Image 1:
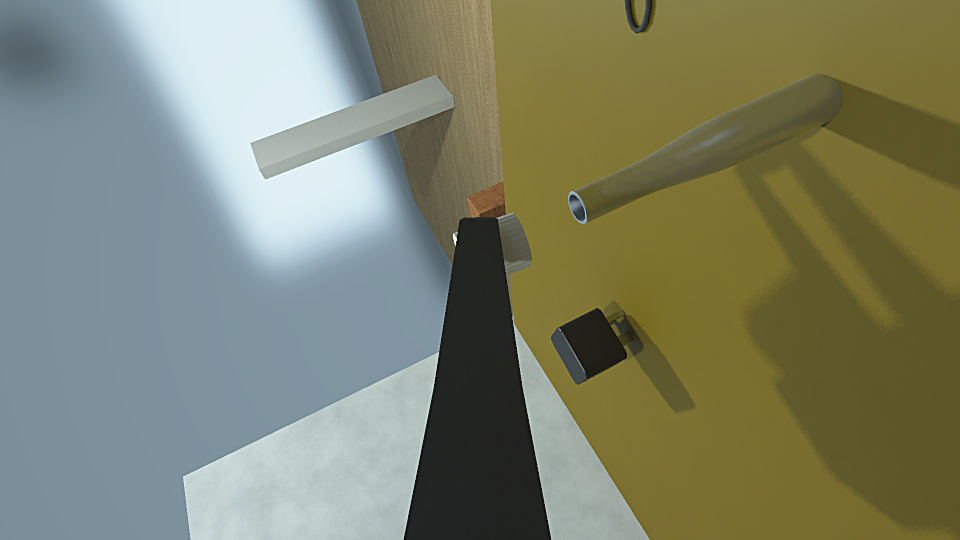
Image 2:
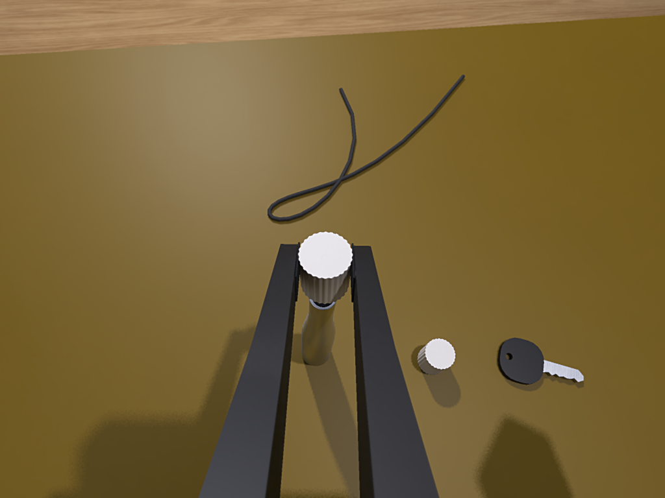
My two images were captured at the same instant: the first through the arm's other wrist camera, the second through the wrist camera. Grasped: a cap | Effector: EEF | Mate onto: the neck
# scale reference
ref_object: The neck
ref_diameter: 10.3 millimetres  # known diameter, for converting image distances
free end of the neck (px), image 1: (577, 208)
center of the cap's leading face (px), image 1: (520, 239)
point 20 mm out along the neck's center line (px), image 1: (517, 235)
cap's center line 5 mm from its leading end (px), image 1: (504, 245)
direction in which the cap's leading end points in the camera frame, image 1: [0.93, -0.34, 0.11]
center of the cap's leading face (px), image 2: (324, 281)
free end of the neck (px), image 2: (323, 296)
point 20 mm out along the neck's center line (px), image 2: (325, 276)
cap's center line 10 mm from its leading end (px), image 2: (325, 266)
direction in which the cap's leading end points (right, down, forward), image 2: [-0.02, 0.52, 0.85]
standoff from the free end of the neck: 19.7 mm
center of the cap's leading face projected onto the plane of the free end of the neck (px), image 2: (322, 300)
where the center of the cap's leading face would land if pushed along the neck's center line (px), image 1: (579, 212)
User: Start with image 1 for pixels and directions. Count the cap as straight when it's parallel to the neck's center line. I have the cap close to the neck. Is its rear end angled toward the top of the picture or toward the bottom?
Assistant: Top
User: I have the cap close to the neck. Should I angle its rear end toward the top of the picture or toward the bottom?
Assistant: Bottom
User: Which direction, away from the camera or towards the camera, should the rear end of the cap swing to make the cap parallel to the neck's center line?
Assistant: towards
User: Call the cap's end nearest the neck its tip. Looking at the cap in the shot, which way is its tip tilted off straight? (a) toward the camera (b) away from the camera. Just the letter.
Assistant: a
